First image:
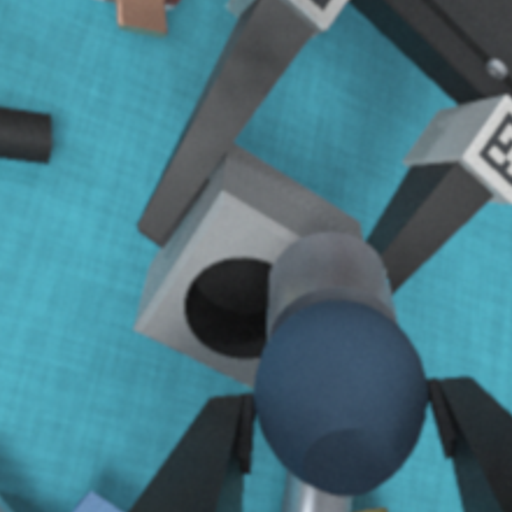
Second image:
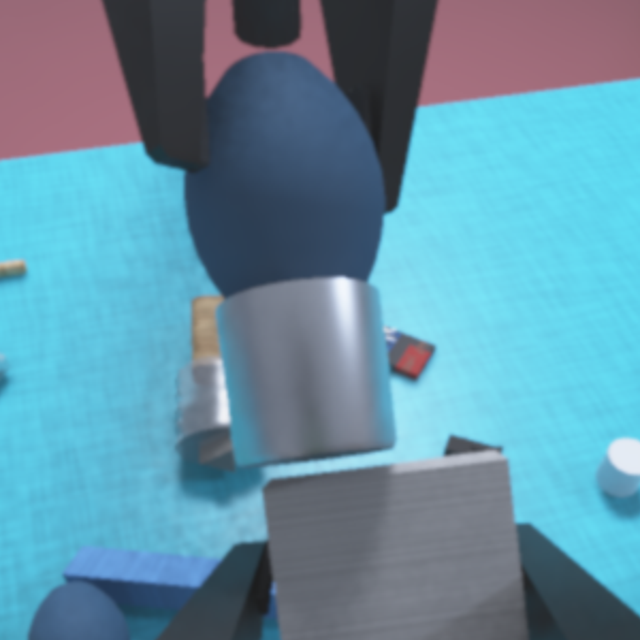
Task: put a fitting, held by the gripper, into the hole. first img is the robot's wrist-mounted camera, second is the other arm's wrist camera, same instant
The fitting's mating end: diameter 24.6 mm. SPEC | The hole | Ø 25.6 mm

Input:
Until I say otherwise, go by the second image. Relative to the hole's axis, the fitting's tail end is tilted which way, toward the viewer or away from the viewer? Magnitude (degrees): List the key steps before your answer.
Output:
Tip at (317, 458)
50 mm back along its center line: (274, 118)
If it were straight, that would be at (274, 118)
The difference has a component of 0.0 px away from the viewer
At about 3.5 px/mm, that's 0.0 / 3.5 = 0.0 mm
Its tail end leans asin(0.0 / 50) = 0° that way
Final answer: 0°
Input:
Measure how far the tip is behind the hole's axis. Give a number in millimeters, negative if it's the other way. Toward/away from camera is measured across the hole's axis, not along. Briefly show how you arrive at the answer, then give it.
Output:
The second image: tip at (317, 458), hole at (376, 468)
The first image: tip at (327, 283), hole at (243, 310)
Let g be the gap along the axis, d the offset away from the second image's camera, and s the offset to the right in the second image
s ≈ -9.3 mm
In the second image it looks 2.6 mm out along the axis: 1.0 g - 0.02 d = 2.6
In the first image it looks -6.5 mm out along the axis: 0.52 g + 0.72 d - 0.47 s = -6.5
Solving: g = 2.3 mm, d = -16.7 mm
Final answer: -16.7
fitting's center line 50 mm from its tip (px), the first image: (346, 440)
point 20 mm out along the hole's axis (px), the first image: (241, 363)
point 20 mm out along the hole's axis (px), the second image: (362, 352)
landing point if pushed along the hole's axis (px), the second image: (319, 472)
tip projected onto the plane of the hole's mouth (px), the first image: (327, 278)
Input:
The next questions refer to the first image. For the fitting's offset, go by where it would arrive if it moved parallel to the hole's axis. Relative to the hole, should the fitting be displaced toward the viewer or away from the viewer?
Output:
Away from the viewer
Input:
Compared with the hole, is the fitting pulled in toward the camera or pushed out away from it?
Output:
Pulled in
